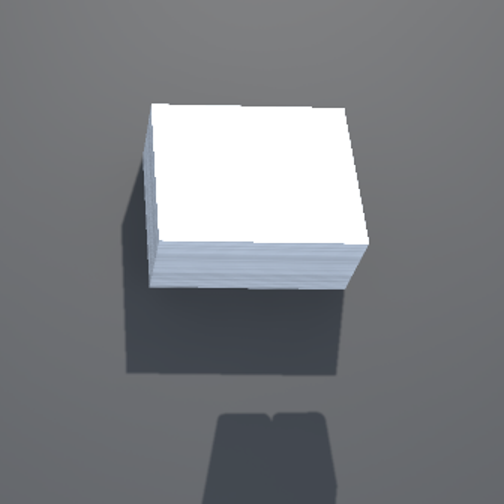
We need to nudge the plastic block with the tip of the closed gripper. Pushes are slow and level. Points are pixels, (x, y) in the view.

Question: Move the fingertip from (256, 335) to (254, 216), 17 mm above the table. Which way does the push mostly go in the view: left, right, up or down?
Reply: up

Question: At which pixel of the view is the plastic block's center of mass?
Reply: (247, 196)

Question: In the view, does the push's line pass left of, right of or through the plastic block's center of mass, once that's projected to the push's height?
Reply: Through it

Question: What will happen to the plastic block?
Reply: It slides along with almost no turn.
